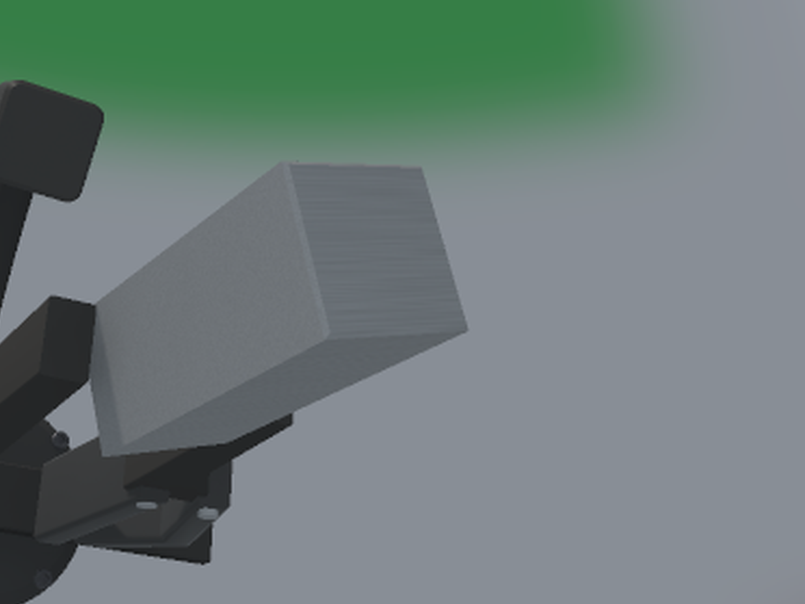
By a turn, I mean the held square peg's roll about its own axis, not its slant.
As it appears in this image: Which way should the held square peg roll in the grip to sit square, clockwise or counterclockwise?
Clockwise
